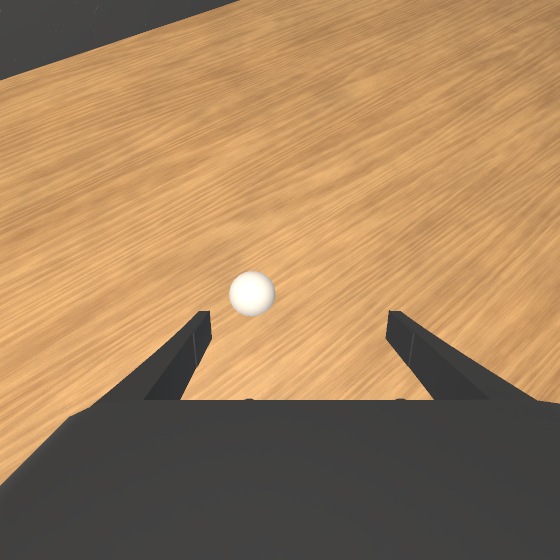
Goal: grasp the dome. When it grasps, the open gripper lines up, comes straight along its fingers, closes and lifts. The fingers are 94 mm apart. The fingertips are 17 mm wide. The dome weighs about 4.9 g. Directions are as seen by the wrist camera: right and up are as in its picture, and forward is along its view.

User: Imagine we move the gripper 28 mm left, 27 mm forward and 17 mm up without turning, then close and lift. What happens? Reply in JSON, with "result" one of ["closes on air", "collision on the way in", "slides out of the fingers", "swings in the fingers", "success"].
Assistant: {"result": "slides out of the fingers"}

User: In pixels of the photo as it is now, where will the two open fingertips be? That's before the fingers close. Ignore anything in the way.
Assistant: (178, 290) and (326, 290)
